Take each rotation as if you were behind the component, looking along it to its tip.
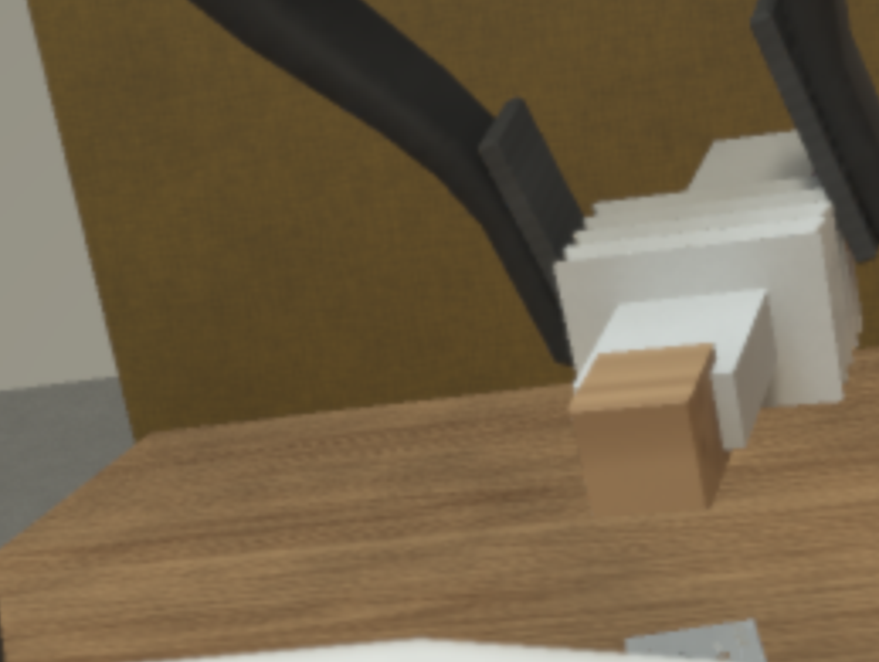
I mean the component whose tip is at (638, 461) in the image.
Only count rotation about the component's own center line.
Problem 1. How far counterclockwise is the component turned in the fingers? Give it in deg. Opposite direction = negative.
15

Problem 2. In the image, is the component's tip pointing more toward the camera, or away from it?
toward
